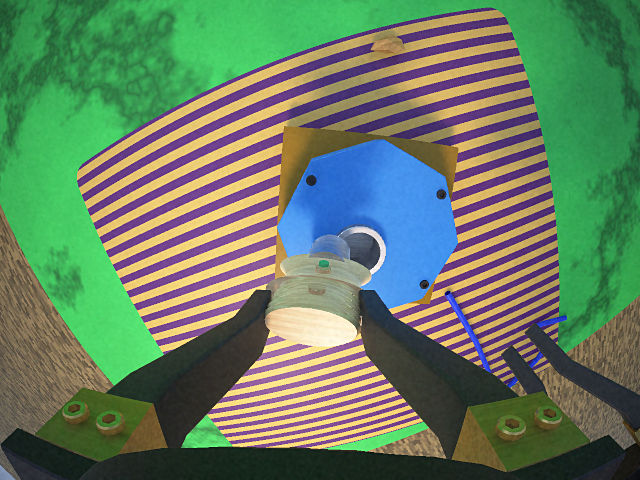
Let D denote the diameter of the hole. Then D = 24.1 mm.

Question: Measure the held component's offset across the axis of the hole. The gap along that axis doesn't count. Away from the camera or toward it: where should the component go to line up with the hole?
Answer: Away from it
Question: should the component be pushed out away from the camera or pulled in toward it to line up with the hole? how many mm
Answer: pushed out away from the camera, 4.3 mm
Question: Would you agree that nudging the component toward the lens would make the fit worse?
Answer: Yes
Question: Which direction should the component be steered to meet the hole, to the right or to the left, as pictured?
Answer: It should be steered to the right.
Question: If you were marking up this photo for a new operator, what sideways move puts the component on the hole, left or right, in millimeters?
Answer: Right, 15.4 mm
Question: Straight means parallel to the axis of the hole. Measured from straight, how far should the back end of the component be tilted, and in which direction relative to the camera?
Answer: 2°, away from the camera
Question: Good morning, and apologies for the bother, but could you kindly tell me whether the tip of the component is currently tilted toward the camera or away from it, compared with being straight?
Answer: Away
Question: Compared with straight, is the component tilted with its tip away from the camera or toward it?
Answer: It's tilted with its tip away from the camera.
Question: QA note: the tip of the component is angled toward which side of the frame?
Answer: Right
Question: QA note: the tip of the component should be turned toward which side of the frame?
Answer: Left
